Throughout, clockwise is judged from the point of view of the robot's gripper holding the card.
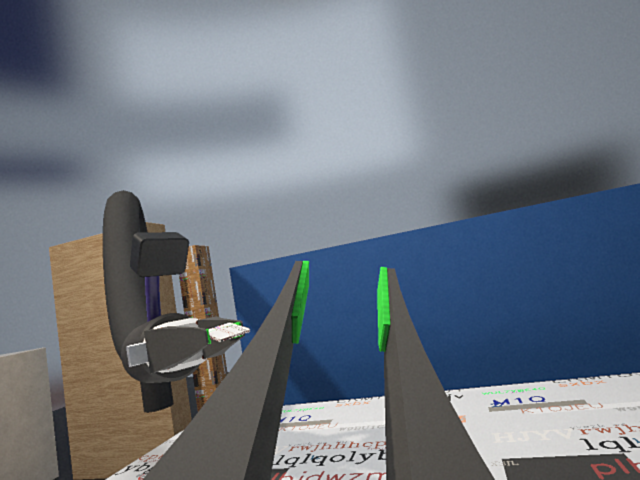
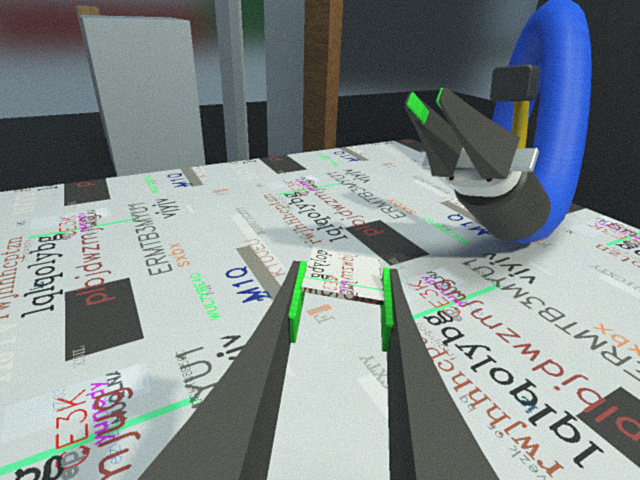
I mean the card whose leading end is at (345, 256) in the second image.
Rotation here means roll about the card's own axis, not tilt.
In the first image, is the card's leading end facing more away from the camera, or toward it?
Toward

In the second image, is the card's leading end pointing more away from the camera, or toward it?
Away

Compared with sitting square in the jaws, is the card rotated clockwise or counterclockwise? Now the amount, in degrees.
5.4 deg clockwise

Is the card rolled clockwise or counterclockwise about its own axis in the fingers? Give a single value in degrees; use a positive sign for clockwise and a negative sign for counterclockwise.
+5.4
